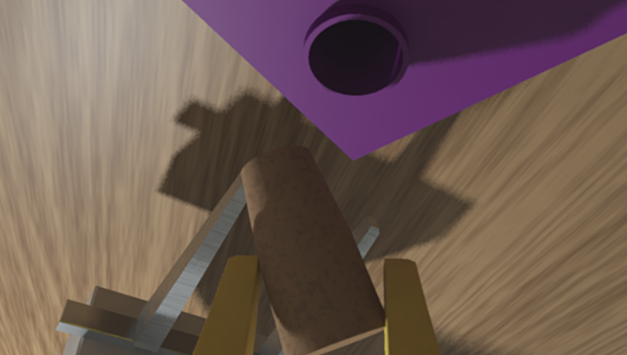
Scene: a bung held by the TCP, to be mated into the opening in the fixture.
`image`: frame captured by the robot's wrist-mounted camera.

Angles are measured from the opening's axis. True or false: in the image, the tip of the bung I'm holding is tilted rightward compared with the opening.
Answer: False
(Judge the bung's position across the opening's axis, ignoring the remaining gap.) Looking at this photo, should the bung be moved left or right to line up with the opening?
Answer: It should be moved right.
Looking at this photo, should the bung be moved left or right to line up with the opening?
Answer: It should be moved right.
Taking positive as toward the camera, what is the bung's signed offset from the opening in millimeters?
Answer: -16.6 mm
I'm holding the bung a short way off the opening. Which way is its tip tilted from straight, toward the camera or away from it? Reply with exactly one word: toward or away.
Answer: toward
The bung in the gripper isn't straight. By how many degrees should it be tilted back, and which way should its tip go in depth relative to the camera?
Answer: 18°, tip away from the camera
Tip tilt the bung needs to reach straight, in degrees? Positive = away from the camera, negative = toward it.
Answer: +18°
